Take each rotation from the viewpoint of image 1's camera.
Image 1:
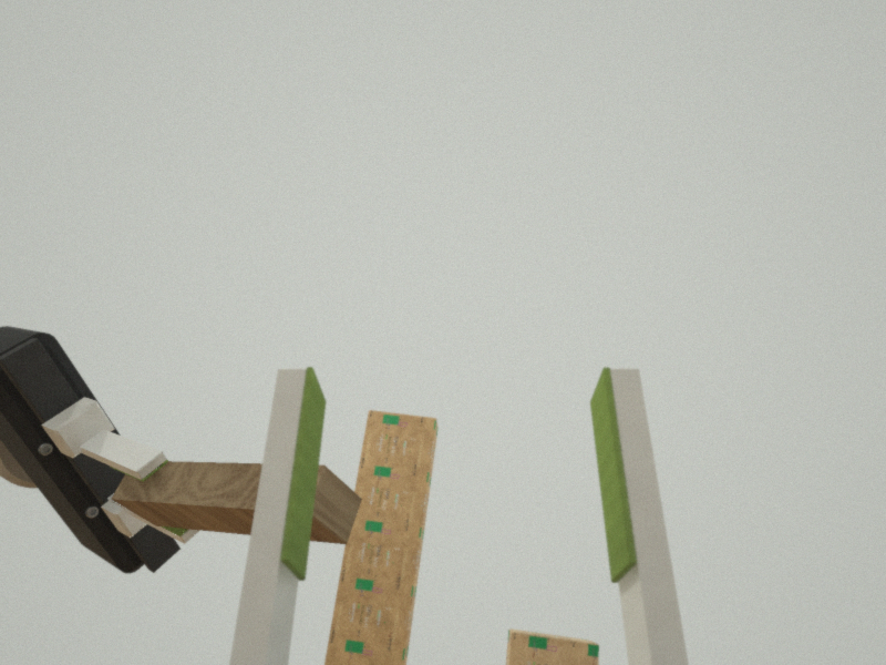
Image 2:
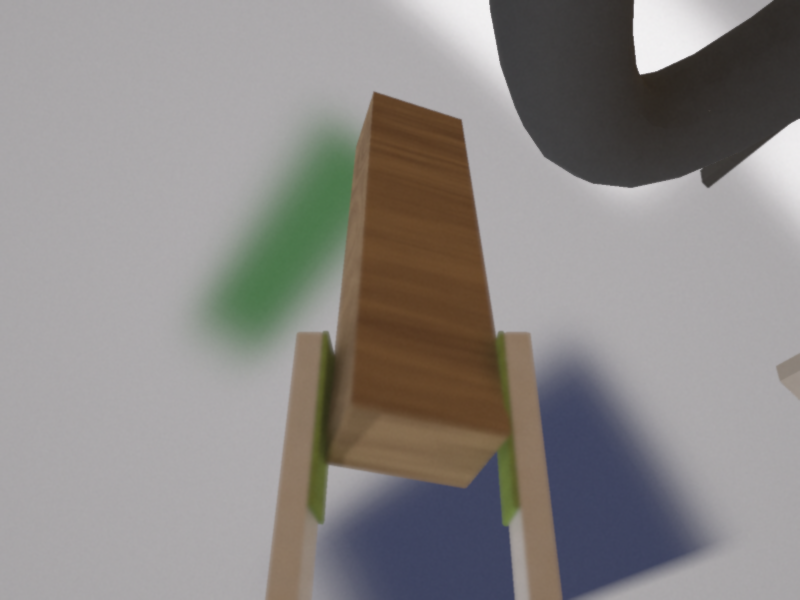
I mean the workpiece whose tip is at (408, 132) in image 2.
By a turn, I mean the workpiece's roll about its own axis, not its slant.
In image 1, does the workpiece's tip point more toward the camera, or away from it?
toward

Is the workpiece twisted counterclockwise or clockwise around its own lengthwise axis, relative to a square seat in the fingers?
counterclockwise

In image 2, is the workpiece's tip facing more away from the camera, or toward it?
away
